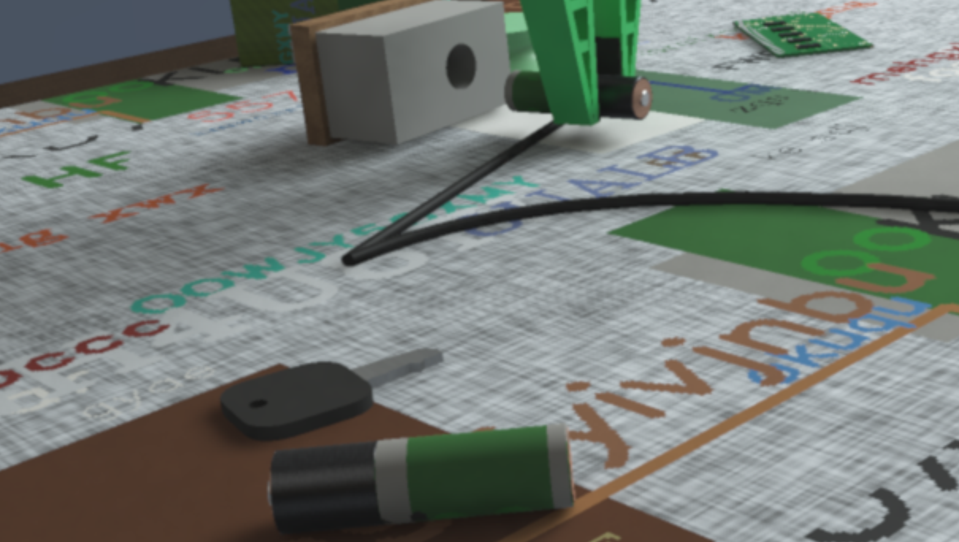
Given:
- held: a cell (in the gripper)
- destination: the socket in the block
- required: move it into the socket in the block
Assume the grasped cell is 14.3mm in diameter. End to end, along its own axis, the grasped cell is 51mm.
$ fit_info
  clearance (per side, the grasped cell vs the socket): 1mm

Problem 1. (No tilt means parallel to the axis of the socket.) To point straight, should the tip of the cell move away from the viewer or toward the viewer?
away
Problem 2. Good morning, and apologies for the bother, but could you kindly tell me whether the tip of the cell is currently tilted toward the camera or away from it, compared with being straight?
Toward
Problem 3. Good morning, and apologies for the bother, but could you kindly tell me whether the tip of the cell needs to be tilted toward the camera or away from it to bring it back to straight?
Away
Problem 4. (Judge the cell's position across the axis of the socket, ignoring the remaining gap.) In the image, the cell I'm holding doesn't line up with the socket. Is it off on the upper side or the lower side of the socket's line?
lower
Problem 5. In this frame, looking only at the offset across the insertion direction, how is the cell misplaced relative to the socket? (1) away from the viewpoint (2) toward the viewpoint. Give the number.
1
